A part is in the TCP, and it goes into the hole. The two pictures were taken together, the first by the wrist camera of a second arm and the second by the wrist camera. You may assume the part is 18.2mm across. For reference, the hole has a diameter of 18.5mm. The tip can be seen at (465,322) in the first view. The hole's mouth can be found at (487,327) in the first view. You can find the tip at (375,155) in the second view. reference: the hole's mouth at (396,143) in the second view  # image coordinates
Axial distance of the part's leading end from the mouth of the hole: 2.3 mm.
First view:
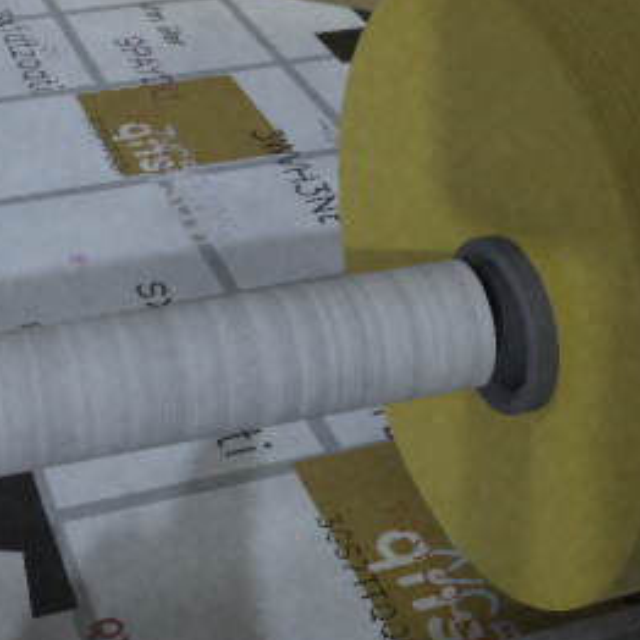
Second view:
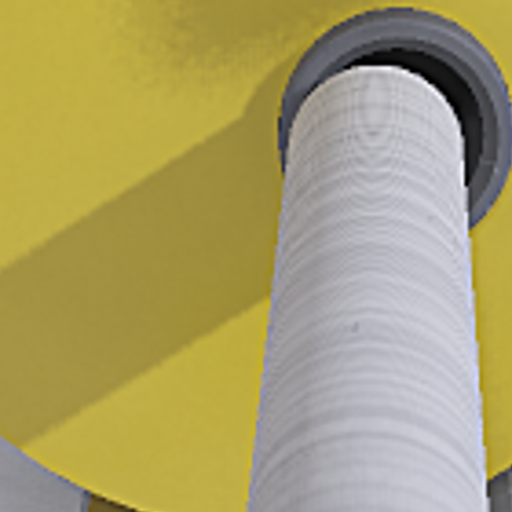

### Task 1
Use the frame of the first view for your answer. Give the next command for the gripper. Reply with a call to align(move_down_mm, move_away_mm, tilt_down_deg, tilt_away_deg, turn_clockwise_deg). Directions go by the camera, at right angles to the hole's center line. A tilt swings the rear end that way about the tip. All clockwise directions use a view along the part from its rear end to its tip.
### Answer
align(1.2, -2.0, 1, -2, 0)
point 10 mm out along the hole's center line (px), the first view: (424,339)
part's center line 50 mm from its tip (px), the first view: (128,380)
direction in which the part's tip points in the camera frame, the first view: [0.96, -0.10, 0.27]
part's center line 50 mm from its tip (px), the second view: (370,374)
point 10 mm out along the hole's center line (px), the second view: (400,180)
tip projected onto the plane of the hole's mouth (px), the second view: (374,147)
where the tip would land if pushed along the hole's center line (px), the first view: (479,319)
